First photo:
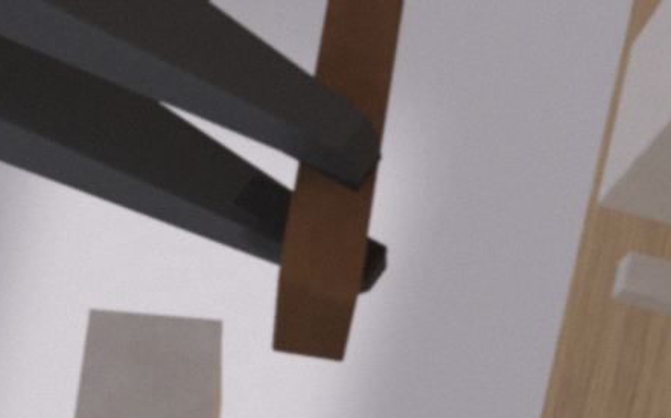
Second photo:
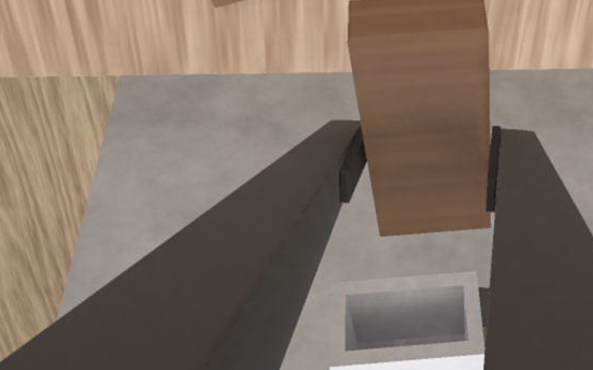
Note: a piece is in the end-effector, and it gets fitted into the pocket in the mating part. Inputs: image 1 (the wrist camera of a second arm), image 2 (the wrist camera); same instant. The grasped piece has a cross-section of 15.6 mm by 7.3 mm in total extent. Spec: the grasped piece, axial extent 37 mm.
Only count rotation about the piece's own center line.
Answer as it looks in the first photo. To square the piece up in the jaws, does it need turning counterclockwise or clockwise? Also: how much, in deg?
9 degrees counterclockwise

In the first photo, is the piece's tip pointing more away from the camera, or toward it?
Toward
